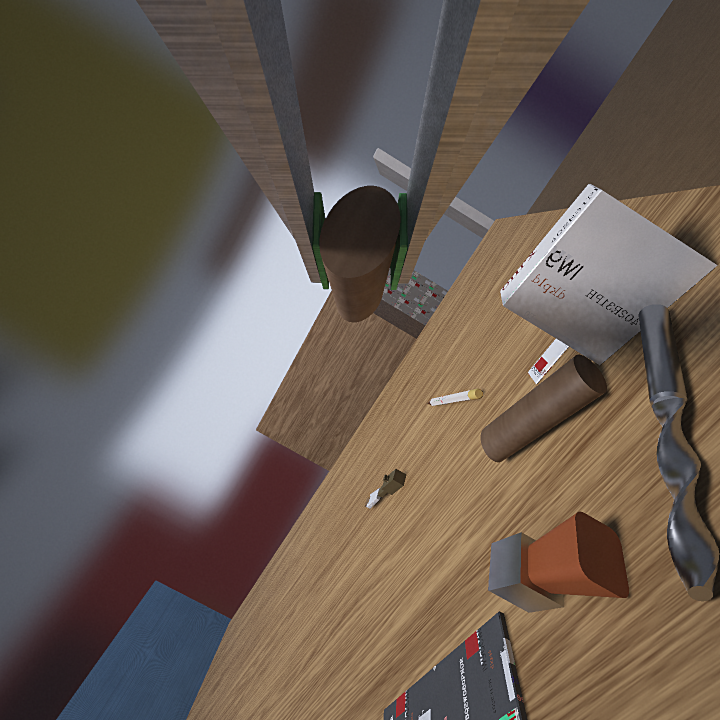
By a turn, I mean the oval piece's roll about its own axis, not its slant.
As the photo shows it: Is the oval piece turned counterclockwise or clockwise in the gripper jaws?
clockwise
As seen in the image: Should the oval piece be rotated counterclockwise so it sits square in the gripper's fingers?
yes
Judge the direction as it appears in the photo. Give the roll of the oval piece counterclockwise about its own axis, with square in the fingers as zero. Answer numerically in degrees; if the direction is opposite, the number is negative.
-30
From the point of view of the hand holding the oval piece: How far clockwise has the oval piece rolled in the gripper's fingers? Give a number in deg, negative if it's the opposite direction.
+30
